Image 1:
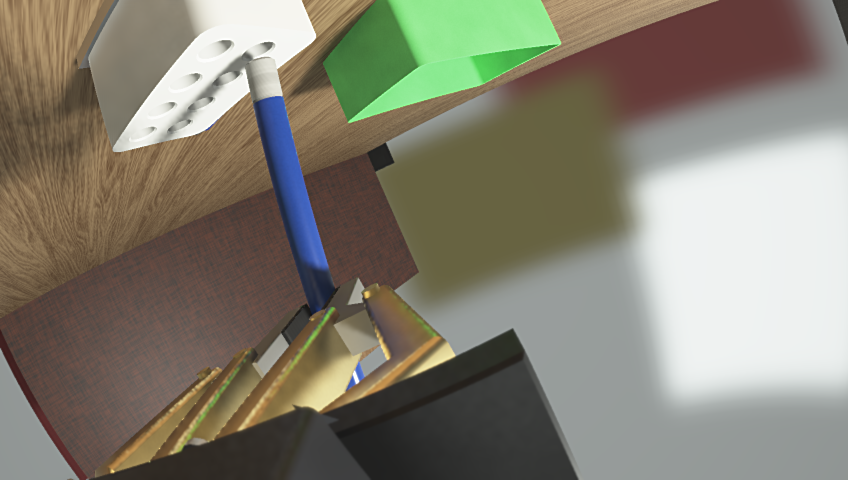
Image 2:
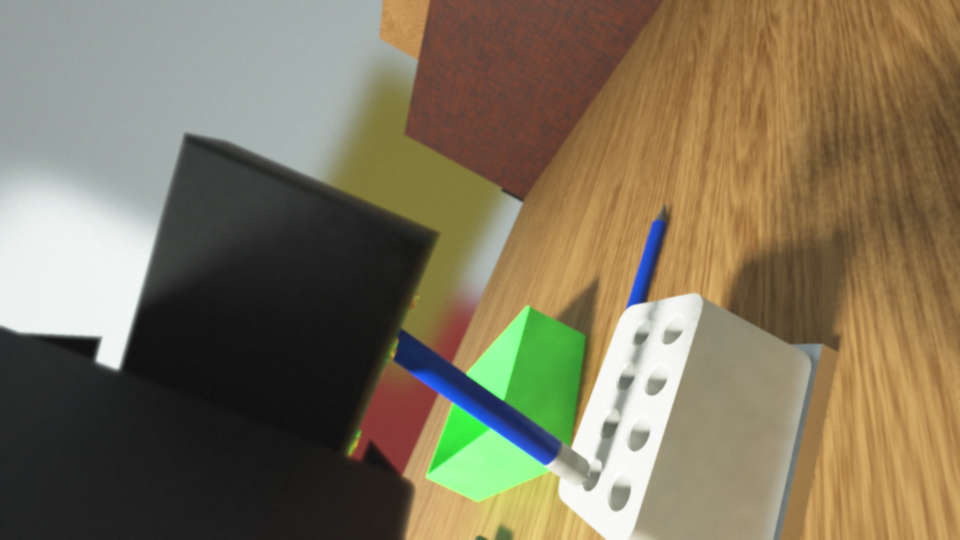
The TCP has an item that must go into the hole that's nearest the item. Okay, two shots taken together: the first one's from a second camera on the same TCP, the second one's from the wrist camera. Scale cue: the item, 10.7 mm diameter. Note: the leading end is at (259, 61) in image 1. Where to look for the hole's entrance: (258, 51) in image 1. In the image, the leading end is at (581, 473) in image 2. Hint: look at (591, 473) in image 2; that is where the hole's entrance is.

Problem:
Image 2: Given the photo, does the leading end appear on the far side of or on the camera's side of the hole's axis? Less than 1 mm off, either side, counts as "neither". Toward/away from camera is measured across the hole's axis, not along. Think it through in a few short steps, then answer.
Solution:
Image 2: leading end at (581, 473), hole at (591, 473)
Image 1: leading end at (259, 61), hole at (258, 51)
Let g be the gap along the axis, d the offset away from image 2's camera, and s the offset downward in image 2
s ≈ 1.4 mm
In image 2 it looks 3.1 mm out along the axis: 0.87 g + 0.49 d = 3.1
In image 1 it looks -0.9 mm across the axis (right is positive): 0.69 d + 0.73 s = -0.9
Solving: g = 5.1 mm, d = -2.8 mm
Final answer: Camera's side
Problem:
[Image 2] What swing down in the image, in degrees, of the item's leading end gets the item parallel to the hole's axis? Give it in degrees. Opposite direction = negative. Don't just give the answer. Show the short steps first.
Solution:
Leading end at (581, 473)
50 mm back along its center line: (473, 397)
If it were straight, that would be at (461, 415)
The difference has a component of 20.8 px up in the image
At about 2.94 px/mm, that's 20.8 / 2.94 = 7.1 mm
Its tail end leans asin(7.1 / 50) = 8° that way, so its leading end points down in the image
Final answer: -8
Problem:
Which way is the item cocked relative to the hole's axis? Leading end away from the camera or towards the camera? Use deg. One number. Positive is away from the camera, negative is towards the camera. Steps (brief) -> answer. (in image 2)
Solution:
Leading end at (581, 473)
50 mm back along its center line: (473, 397)
If it were straight, that would be at (461, 415)
The difference has a component of 1.9 px towards the camera
At about 0.57 px/mm, that's 1.9 / 0.57 = 3.3 mm
Its tail end leans asin(3.3 / 50) = 4° that way, so its leading end points away from the camera
Final answer: 4
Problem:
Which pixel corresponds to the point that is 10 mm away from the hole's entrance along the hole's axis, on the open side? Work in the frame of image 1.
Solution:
(267, 75)
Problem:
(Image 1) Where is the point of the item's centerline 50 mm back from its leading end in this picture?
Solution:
(293, 200)
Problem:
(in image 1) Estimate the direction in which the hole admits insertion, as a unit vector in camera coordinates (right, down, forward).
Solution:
[-0.39, -0.90, -0.18]
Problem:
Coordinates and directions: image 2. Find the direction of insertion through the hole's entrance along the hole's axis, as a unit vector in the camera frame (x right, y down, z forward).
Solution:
[0.88, 0.46, 0.09]
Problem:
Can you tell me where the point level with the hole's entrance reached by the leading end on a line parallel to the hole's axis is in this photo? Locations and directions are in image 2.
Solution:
(593, 479)
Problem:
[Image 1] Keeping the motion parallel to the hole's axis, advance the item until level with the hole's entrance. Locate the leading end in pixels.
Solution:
(254, 49)
